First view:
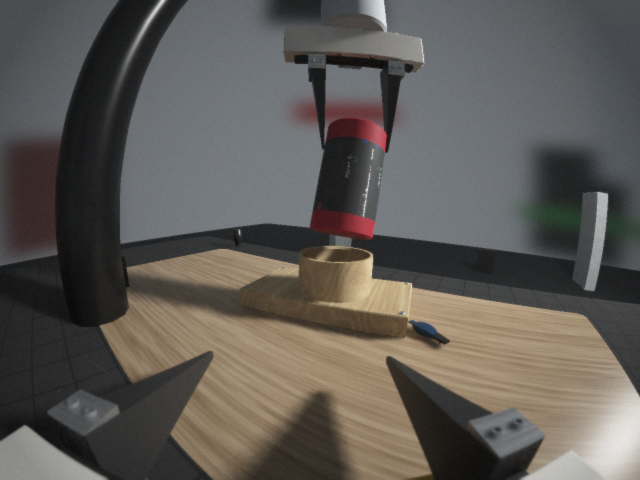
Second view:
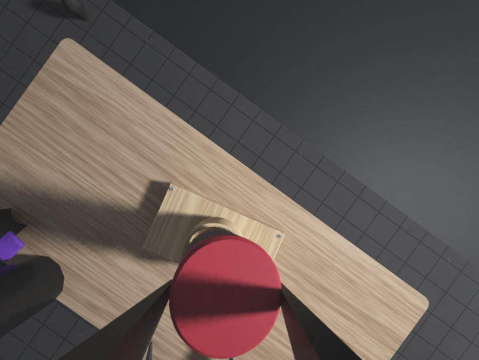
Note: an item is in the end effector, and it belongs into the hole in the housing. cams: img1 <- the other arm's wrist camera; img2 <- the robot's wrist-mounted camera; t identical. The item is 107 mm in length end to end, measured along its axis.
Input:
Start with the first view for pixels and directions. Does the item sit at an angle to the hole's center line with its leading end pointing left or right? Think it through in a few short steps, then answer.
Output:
Leading end at (340, 234)
50 mm back along its center line: (349, 183)
If it were straight, that would be at (342, 180)
The difference has a component of 7.3 px right
At about 1.06 px/mm, that's 7.3 / 1.06 = 6.9 mm
Its rear end leans asin(6.9 / 50) = 8° that way, so its leading end points left
Answer: left
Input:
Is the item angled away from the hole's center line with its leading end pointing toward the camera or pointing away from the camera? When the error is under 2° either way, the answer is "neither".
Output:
toward
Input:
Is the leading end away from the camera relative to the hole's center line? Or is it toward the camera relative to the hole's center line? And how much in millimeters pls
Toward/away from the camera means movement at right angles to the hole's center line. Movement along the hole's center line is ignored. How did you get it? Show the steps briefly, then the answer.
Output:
The first view: leading end at (340, 234), hole at (336, 253)
The second view: leading end at (215, 259), hole at (213, 255)
Let g be the gap along the axis, d the offset away from the first view's camera, and s the offset to the right in the first view
s ≈ 3.7 mm
In the first view it looks 18.0 mm out along the axis: 0.98 g + 0.22 d = 18.0
In the second view it looks 3.2 mm out along the axis: 0.36 g - 0.92 d - 0.16 s = 3.2
Solving: g = 17.7 mm, d = 2.8 mm
Answer: away, 2.8 mm
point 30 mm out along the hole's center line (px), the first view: (337, 221)
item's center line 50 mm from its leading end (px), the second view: (219, 270)
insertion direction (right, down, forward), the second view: [-0.01, -0.01, 1.00]
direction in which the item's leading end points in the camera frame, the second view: [-0.18, 0.19, 0.97]
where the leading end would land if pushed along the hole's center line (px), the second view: (216, 253)
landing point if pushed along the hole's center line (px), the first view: (339, 252)
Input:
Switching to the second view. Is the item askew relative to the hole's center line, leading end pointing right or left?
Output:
left
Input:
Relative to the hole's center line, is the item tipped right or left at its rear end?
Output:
right
